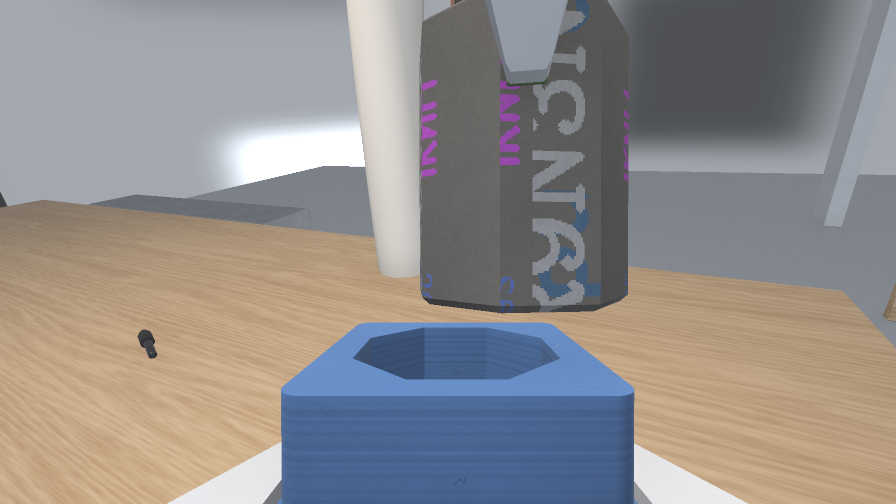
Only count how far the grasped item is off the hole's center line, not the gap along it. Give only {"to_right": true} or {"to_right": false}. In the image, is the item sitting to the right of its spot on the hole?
{"to_right": true}
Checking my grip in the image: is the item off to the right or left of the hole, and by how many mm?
Right, 11 mm
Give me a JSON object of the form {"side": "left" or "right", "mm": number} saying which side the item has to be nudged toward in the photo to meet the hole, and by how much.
{"side": "left", "mm": 11}
